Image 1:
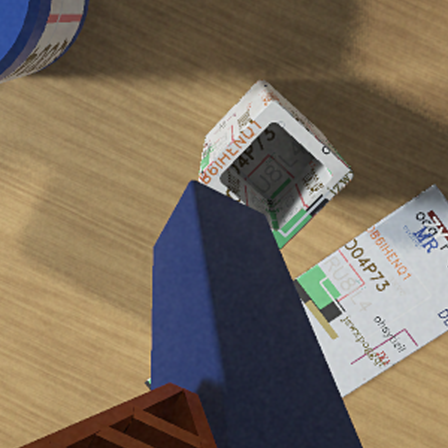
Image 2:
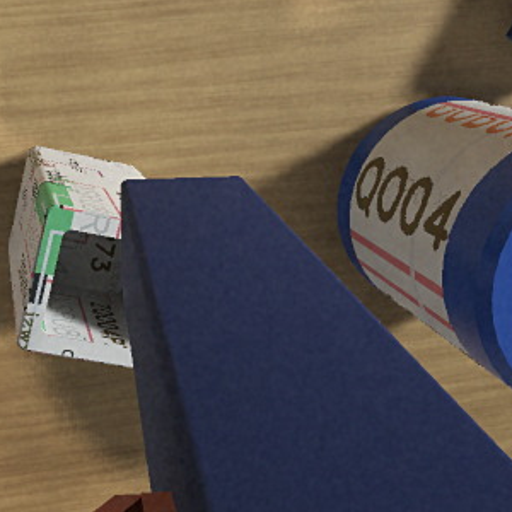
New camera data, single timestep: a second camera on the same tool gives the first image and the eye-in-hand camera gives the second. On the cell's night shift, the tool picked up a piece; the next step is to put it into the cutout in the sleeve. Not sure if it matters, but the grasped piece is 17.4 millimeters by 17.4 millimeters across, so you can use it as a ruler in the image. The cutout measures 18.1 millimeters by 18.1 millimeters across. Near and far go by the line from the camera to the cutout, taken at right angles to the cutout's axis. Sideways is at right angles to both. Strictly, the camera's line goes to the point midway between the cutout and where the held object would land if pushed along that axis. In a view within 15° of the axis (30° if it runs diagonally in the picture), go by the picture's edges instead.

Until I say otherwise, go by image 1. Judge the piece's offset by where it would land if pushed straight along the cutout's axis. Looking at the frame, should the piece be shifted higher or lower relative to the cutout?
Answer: Higher

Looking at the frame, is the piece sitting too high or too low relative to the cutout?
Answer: Too low

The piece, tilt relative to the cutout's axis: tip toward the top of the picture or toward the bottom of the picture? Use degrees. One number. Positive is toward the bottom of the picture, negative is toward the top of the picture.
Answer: -4

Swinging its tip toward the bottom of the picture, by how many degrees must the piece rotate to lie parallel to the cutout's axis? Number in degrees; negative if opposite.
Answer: 4

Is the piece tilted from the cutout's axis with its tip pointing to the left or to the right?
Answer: Left

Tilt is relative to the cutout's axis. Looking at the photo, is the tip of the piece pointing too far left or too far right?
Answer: It's pointing too far left.

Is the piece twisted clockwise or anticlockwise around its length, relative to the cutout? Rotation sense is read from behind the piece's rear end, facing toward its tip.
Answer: Anticlockwise

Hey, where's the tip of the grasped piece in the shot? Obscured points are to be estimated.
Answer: [209, 233]

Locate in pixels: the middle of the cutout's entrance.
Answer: [275, 177]

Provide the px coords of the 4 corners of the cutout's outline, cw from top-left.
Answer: [273, 119], [334, 175], [276, 233], [216, 178]

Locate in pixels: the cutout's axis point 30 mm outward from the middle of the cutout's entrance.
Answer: [285, 210]

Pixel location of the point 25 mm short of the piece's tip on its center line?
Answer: [218, 285]

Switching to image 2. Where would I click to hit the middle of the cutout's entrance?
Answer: [106, 291]

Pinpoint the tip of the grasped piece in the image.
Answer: [182, 238]

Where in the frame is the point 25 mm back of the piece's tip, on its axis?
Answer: [207, 294]

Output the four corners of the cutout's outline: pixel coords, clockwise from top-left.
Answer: [64, 228], [172, 248], [146, 351], [40, 333]

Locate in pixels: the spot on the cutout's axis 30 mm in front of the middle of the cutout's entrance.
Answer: [137, 367]

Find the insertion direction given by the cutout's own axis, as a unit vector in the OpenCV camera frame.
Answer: [-0.13, -0.20, 0.97]

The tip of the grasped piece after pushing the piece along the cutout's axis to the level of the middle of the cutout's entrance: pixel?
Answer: [157, 207]

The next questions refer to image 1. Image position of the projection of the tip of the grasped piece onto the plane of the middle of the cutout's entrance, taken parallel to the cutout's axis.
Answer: [211, 210]

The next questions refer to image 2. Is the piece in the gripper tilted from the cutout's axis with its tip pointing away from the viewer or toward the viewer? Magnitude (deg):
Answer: Away, 4°

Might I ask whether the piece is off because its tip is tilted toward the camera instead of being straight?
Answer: No
